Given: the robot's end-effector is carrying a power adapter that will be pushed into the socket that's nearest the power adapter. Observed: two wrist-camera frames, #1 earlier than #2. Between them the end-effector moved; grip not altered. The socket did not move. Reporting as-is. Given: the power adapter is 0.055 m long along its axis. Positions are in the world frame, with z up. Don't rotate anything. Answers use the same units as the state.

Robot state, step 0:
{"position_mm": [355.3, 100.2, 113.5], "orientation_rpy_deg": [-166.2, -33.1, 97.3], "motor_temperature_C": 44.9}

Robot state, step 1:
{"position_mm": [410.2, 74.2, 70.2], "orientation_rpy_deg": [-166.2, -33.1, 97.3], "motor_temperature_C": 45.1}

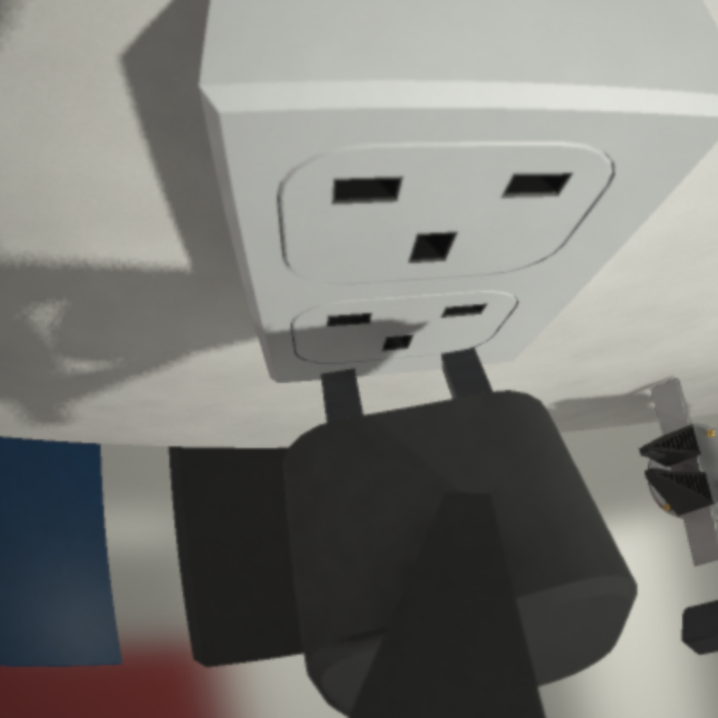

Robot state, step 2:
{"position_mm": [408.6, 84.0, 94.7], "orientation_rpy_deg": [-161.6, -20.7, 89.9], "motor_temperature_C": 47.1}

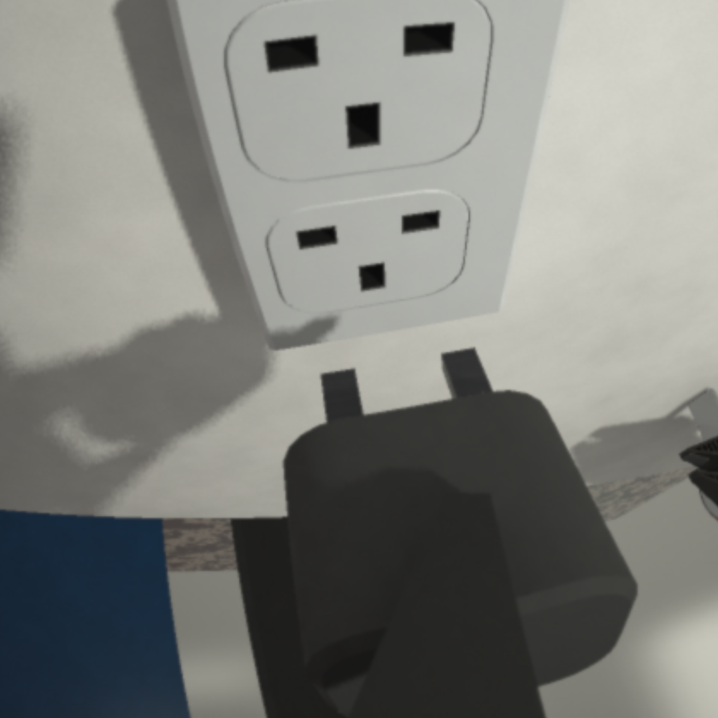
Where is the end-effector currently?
[408.6, 84.0, 94.7]
